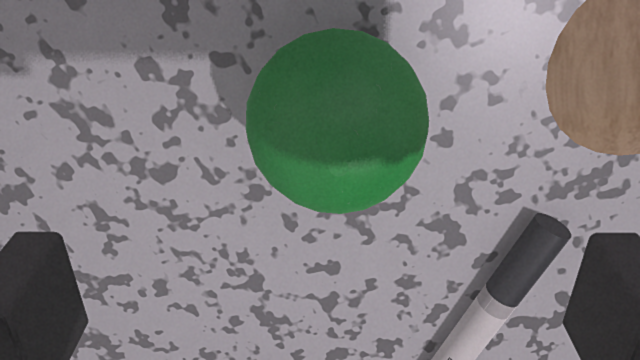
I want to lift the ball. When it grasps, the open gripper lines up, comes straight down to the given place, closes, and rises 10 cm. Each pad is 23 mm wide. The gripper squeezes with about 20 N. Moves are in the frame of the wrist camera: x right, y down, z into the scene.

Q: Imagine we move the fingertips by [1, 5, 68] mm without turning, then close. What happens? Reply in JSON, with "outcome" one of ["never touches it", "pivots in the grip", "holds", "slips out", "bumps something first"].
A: {"outcome": "never touches it"}
